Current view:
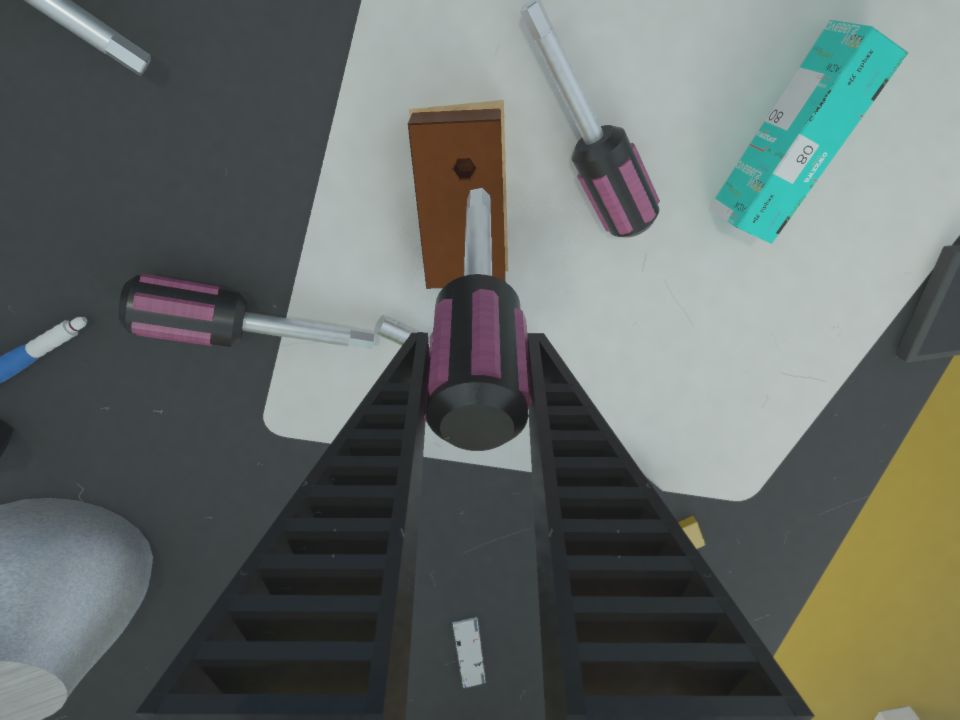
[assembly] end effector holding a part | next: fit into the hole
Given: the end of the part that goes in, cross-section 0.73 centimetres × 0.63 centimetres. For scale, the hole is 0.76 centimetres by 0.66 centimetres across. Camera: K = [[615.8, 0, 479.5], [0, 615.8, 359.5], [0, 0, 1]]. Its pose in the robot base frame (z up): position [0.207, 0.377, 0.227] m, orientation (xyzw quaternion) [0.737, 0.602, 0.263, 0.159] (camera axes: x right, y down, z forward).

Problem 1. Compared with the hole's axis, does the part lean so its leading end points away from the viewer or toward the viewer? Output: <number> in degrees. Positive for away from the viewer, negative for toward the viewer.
-10
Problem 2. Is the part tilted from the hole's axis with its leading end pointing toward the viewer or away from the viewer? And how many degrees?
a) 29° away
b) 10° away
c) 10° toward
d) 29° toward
c
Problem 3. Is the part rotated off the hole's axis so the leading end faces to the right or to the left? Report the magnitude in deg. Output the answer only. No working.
2° left
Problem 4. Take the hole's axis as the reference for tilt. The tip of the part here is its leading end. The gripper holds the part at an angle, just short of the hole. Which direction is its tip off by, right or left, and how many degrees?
Left, 2 degrees
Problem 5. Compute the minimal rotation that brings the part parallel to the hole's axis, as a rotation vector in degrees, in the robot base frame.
[0, -10, -2]
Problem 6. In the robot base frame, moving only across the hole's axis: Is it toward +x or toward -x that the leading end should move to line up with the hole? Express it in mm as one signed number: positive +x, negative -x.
-1
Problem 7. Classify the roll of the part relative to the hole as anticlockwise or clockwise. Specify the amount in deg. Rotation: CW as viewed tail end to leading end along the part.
9° anticlockwise
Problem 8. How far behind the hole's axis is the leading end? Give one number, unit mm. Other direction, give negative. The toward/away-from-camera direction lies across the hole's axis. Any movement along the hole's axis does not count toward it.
-1
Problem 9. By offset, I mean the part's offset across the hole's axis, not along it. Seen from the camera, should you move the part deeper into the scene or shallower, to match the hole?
Deeper
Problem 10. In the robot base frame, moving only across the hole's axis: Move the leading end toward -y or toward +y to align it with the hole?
-y
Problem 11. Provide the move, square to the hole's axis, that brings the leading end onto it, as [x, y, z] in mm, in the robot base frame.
[-0.7, -5.3, -1.2]
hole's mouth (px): (464,169)
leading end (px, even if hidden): (478,197)
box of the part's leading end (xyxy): [468, 188, 488, 205]
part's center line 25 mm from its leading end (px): (478,243)
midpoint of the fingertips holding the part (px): (477,346)
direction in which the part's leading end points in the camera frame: [0.00, -0.70, 0.71]
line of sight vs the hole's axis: 18°
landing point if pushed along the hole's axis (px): (480,169)
